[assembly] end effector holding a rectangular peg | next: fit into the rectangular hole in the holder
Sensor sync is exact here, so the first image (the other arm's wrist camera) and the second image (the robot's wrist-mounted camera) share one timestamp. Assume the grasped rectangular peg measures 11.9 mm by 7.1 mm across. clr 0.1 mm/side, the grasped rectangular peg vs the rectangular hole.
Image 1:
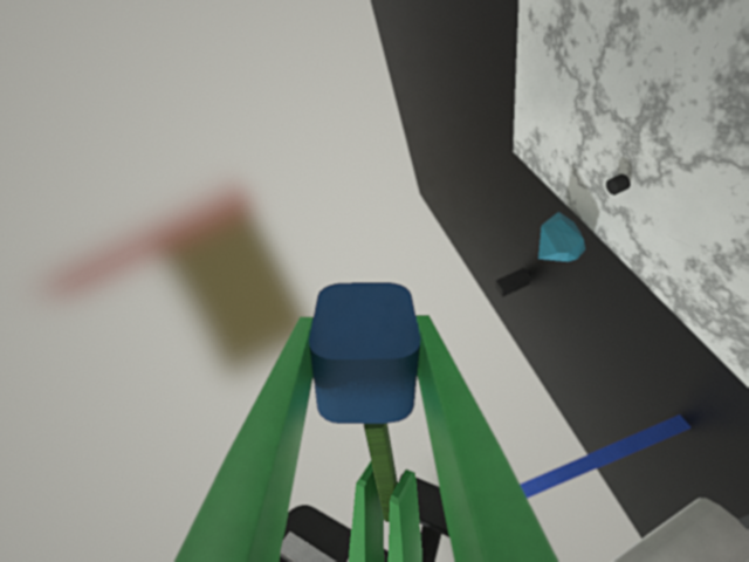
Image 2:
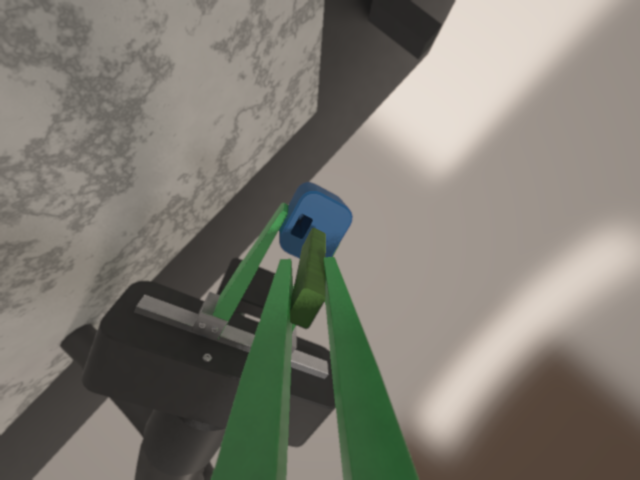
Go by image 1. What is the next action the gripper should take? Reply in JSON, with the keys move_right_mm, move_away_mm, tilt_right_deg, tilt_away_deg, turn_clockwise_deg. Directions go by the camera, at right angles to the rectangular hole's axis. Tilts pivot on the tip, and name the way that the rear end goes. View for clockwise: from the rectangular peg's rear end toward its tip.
{"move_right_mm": 4.8, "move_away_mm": -0.1, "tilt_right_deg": -8, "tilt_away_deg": 2, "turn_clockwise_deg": 2}

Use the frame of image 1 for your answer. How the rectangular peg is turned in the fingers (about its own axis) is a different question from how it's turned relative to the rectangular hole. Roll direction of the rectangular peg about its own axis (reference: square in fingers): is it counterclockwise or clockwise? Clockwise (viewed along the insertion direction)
clockwise

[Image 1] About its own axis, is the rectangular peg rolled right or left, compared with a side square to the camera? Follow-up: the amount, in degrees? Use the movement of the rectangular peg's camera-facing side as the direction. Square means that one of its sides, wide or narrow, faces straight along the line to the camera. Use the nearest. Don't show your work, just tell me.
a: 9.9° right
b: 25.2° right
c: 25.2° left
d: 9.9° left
d
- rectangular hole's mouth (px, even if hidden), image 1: (388, 381)
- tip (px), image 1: (374, 414)
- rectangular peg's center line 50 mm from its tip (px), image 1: (390, 496)
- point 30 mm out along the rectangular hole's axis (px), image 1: (386, 439)
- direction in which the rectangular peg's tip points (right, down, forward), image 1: [-0.13, -0.86, -0.49]
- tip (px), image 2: (313, 241)
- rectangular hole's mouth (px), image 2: (301, 226)
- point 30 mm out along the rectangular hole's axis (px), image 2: (306, 248)
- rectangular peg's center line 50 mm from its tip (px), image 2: (307, 295)
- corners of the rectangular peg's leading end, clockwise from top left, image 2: (312, 226), (326, 233), (314, 255), (301, 249)
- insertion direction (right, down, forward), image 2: [-0.12, -0.34, 0.93]
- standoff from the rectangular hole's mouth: 16 mm
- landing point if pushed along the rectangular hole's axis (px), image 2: (310, 230)
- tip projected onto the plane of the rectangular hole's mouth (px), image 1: (374, 381)

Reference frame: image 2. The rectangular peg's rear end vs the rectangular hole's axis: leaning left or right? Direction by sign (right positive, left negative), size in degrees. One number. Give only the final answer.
-7.5

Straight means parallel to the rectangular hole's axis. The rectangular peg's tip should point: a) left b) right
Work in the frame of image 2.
a

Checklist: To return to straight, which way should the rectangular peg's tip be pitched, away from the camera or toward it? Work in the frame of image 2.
The tip should be pitched 3.4° toward the camera.

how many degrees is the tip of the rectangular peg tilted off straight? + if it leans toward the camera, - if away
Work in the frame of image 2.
-3.4°
